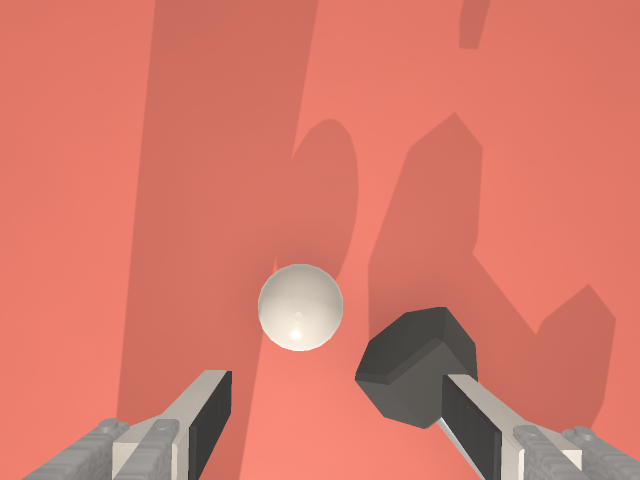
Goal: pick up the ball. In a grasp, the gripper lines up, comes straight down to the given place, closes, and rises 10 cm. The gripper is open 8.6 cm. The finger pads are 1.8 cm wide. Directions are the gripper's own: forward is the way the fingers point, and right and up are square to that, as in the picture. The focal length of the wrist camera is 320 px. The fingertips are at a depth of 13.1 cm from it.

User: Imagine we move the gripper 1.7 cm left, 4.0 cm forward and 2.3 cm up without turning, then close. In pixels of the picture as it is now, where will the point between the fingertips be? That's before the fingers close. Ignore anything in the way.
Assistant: (301, 313)

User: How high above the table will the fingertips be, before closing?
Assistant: 4.5 cm

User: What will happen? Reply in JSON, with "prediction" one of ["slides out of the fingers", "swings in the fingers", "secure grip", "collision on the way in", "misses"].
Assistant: {"prediction": "slides out of the fingers"}

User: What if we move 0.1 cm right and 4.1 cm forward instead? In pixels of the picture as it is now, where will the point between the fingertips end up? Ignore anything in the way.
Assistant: (333, 356)

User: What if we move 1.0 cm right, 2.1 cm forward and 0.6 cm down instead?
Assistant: (355, 384)
